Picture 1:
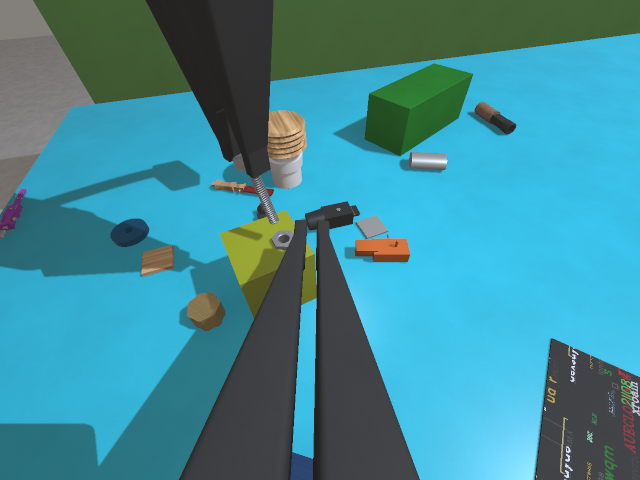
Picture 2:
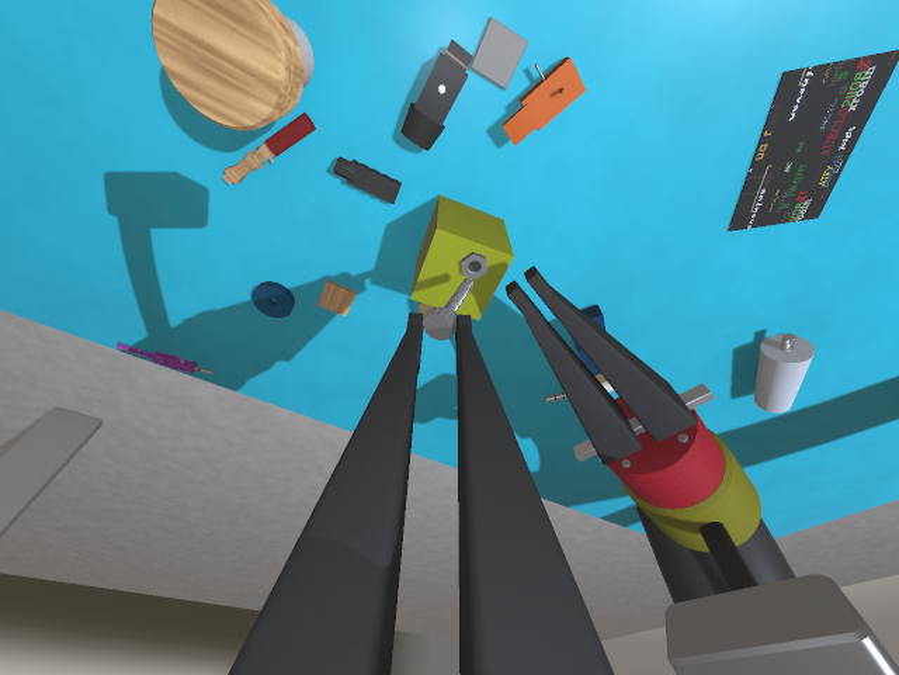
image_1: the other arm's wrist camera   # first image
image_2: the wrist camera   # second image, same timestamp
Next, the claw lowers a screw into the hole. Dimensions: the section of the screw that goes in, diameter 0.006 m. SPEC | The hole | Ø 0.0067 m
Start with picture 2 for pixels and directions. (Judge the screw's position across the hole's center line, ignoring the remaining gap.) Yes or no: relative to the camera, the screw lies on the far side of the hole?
Yes
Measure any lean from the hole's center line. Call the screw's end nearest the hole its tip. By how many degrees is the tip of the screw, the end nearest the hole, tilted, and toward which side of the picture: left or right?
21° to the right
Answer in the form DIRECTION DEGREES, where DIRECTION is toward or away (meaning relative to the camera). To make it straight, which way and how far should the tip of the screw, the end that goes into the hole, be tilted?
toward 4
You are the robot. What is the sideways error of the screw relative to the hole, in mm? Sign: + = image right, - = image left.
-3.8 mm
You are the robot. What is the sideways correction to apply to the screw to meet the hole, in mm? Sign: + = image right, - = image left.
+3.8 mm
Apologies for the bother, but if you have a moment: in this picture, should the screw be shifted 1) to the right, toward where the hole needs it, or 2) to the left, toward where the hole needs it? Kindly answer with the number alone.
1
